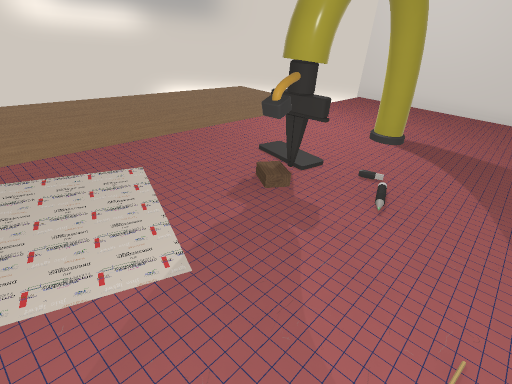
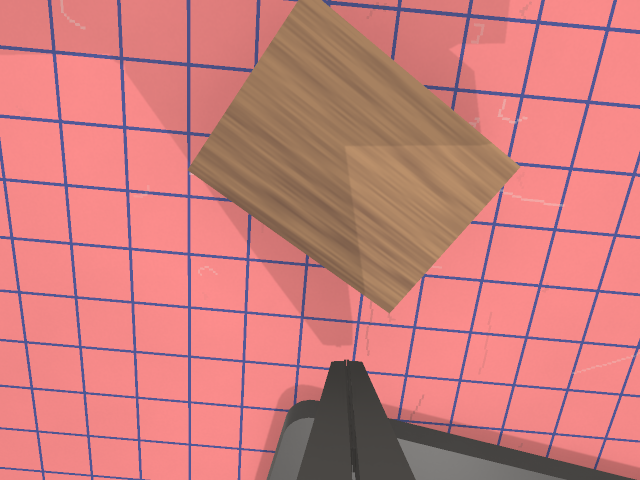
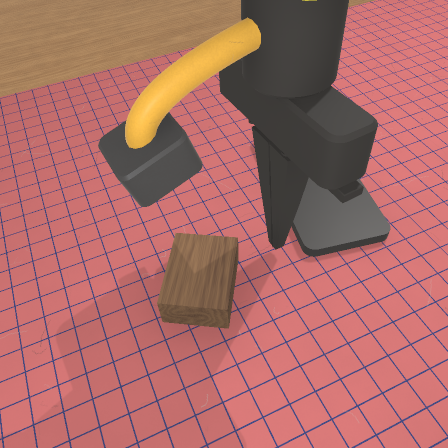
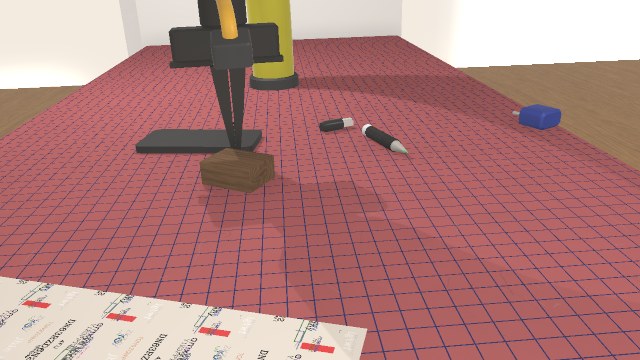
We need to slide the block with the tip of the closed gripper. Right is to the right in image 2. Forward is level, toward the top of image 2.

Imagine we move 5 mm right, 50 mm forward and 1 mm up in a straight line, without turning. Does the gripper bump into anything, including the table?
Yes
